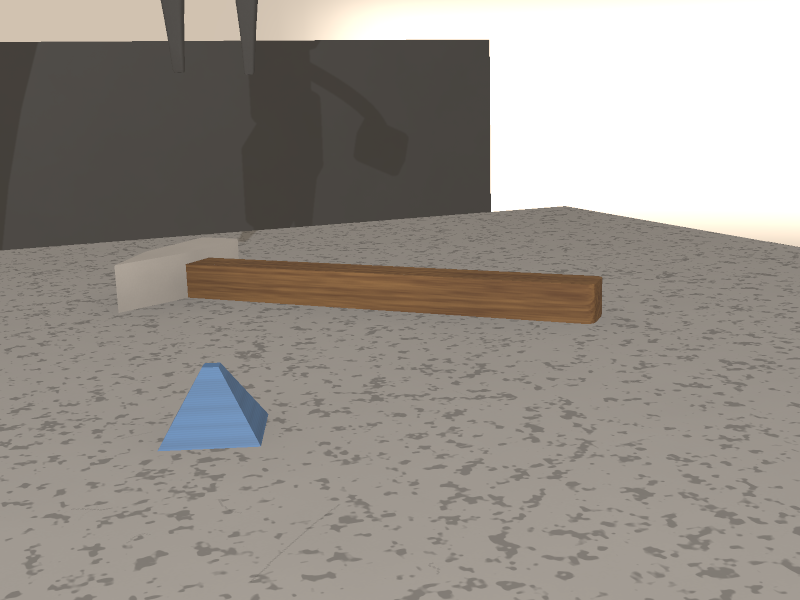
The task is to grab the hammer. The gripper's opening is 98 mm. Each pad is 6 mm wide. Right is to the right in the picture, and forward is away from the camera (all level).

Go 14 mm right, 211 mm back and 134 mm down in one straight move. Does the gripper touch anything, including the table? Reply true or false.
true
